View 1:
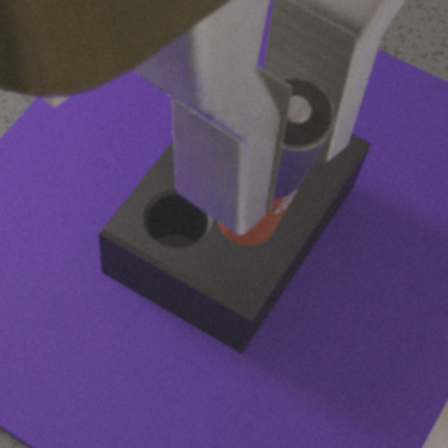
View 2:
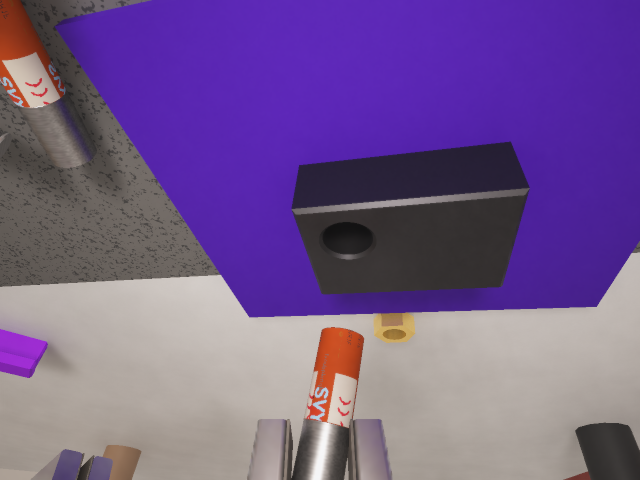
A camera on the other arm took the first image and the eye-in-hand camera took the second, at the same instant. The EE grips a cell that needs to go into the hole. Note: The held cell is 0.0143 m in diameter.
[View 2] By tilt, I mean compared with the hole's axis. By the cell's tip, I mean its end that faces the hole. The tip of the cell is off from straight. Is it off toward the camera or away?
toward
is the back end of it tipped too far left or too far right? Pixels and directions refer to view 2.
left
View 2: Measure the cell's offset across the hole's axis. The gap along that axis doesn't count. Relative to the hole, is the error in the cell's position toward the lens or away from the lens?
Away from the lens
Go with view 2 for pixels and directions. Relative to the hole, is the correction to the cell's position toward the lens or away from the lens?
Toward the lens
